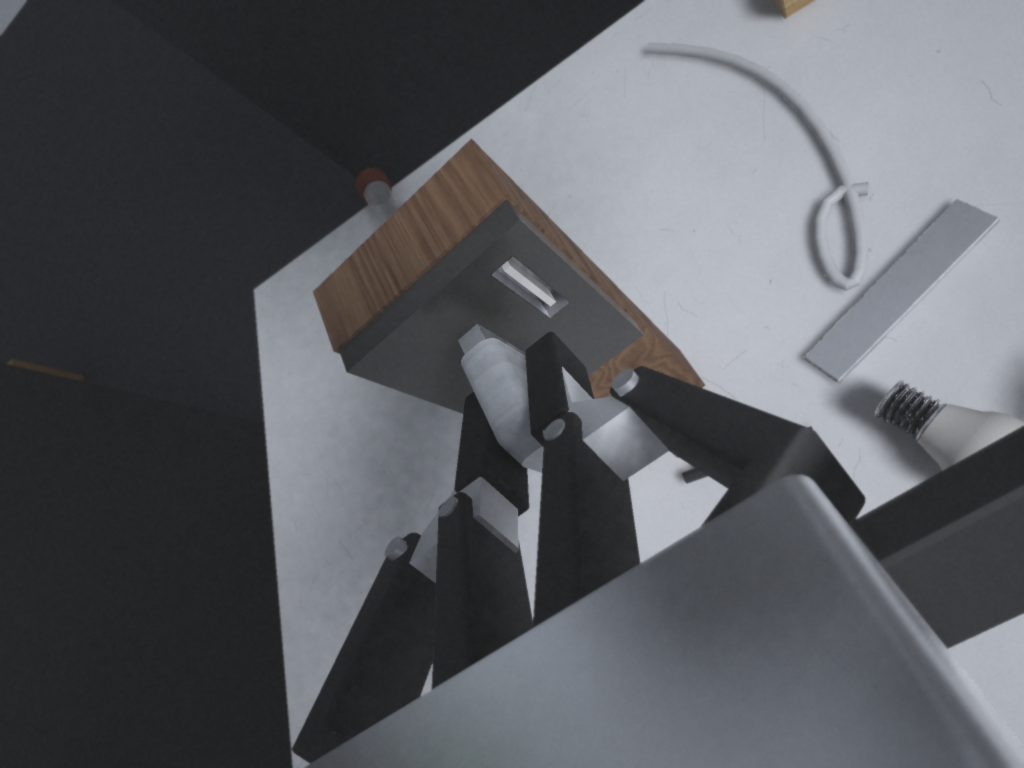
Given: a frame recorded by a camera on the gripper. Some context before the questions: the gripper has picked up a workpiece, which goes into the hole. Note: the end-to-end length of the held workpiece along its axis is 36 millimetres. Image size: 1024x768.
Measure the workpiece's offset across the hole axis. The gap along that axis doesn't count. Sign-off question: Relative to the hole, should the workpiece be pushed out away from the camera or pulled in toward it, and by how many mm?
In toward the camera, 3.8 mm
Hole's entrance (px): (533, 289)
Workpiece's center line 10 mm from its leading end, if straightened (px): (517, 381)
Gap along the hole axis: 9.6 mm
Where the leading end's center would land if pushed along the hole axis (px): (488, 325)
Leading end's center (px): (502, 352)

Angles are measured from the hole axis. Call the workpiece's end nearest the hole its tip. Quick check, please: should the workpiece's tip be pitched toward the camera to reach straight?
Yes

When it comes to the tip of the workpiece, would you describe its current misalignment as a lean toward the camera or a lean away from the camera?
Away
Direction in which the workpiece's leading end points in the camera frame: [-0.39, -0.75, 0.54]
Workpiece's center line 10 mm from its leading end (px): (517, 380)

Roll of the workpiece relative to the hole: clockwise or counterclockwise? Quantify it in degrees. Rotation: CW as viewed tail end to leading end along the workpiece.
0.3° counterclockwise
